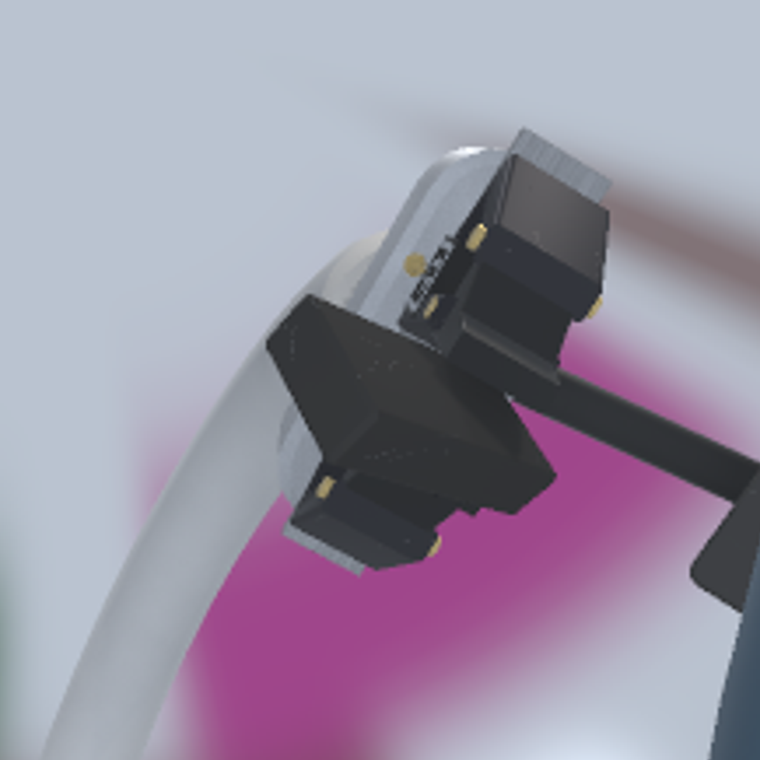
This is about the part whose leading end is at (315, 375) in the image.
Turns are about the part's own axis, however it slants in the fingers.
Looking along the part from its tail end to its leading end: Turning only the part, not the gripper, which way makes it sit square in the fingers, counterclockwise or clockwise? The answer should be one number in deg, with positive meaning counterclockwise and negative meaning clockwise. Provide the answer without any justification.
-18

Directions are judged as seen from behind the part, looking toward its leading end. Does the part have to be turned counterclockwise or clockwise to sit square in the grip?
clockwise

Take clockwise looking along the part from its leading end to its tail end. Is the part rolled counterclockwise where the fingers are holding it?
no

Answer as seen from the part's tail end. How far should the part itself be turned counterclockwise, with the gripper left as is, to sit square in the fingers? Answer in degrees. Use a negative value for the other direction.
-18
